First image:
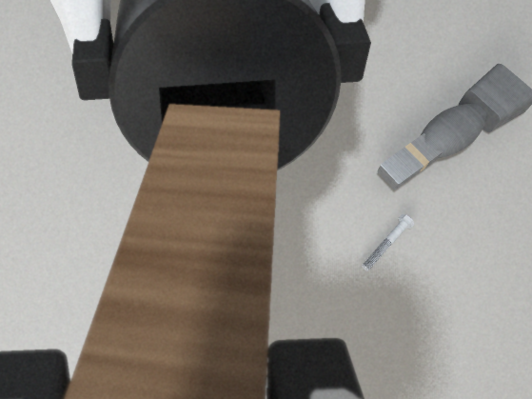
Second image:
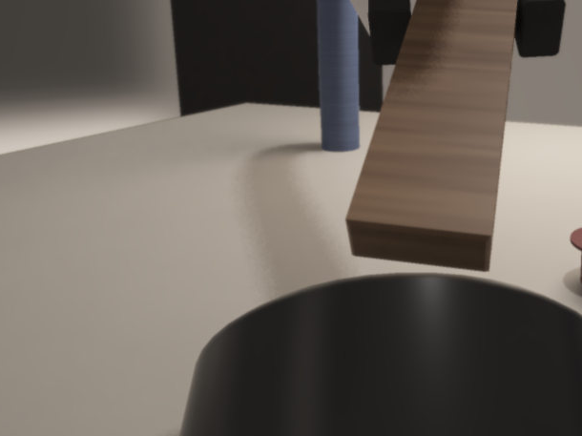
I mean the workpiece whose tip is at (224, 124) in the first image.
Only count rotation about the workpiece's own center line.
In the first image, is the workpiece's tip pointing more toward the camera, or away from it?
Away
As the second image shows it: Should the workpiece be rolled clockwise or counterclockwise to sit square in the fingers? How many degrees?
0 degrees
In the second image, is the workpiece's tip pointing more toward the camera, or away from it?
Toward
